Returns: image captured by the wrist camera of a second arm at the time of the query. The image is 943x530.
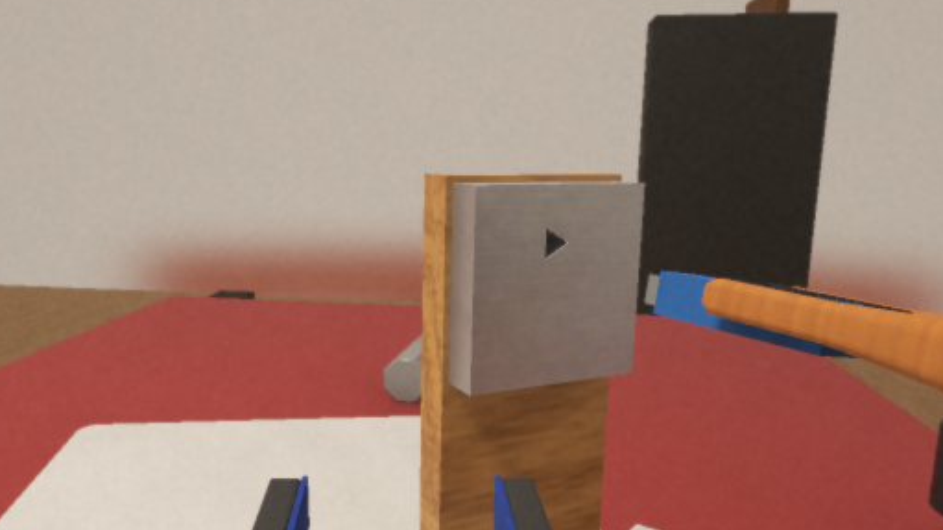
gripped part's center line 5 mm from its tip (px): [676, 294]
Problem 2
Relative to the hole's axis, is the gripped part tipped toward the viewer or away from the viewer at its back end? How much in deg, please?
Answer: away, 0.4°
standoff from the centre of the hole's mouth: 26.4 mm
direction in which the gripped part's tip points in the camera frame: [-0.42, -0.16, 0.89]
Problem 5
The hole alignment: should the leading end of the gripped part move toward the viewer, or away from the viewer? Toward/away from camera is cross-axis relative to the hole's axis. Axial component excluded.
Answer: toward
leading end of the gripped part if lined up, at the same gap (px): [653, 262]
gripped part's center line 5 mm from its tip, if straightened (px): [676, 294]
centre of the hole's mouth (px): [553, 243]
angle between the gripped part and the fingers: 1.3°
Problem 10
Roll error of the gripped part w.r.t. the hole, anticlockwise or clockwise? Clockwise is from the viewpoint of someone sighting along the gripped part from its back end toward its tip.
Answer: clockwise
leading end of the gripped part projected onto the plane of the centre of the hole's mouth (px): [553, 265]
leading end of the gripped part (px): [652, 289]
